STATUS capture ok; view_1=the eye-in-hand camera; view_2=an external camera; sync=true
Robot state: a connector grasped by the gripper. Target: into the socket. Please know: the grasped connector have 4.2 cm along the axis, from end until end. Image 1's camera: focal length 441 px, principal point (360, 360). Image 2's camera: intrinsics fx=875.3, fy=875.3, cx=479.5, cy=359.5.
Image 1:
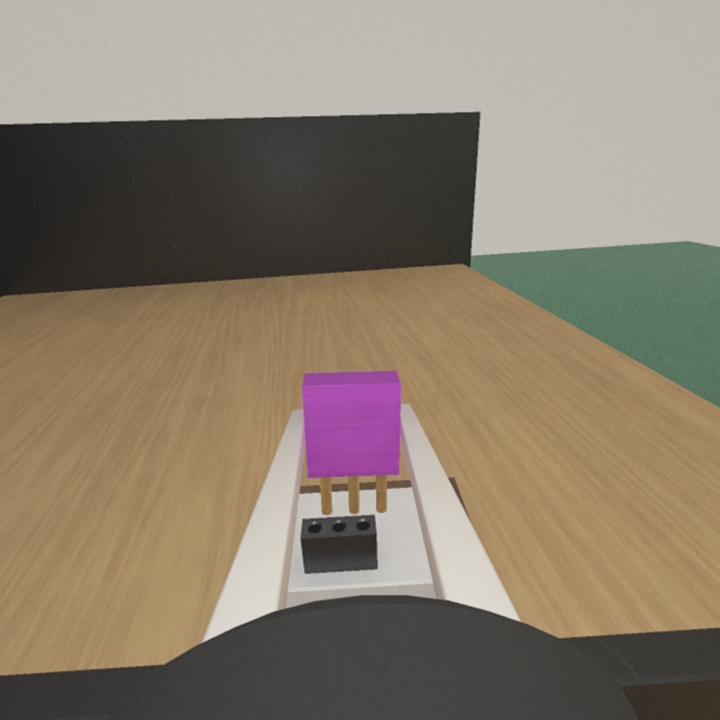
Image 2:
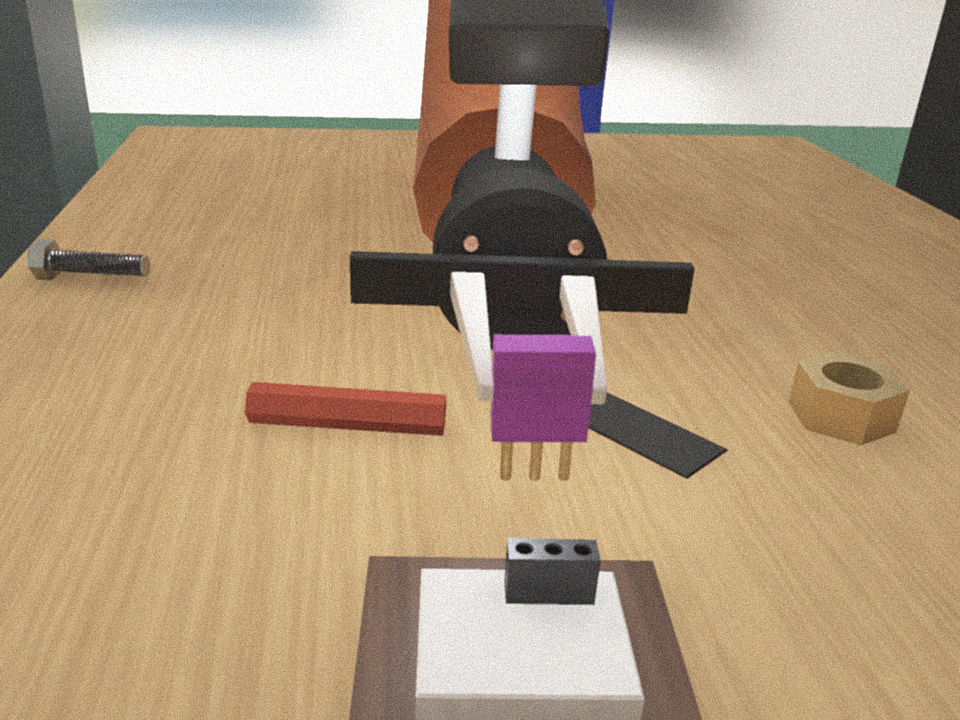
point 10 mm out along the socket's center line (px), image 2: (556, 519)
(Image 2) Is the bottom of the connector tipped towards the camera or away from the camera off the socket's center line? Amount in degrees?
4° away
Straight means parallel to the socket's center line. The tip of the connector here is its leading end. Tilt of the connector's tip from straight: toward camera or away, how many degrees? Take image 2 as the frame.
Away, 4°
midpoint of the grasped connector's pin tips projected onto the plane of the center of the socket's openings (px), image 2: (530, 524)
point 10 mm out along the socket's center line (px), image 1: (336, 502)
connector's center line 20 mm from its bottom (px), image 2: (539, 417)
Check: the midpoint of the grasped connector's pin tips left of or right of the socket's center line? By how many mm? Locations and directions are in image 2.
7 mm left
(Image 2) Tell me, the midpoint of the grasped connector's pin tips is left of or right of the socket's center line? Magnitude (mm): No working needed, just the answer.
7 mm left
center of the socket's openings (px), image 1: (338, 526)
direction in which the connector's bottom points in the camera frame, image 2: [-0.02, 0.86, 0.51]
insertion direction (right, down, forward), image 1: [0.04, 0.91, 0.41]
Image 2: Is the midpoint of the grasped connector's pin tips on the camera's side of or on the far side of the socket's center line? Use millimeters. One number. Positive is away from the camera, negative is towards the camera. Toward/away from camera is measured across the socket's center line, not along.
10
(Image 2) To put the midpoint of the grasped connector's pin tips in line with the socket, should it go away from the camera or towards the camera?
towards
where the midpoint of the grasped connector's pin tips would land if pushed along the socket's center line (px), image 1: (356, 550)
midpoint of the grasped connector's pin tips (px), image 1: (354, 510)
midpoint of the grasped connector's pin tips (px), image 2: (534, 477)
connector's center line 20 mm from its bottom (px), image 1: (352, 452)
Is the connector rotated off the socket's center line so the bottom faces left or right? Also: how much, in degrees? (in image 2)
1° right
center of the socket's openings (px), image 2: (553, 548)
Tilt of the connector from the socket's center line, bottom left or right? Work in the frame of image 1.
left
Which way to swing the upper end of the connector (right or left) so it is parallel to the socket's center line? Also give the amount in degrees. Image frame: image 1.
2° left
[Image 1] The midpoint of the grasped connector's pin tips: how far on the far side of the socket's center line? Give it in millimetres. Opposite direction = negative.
-11
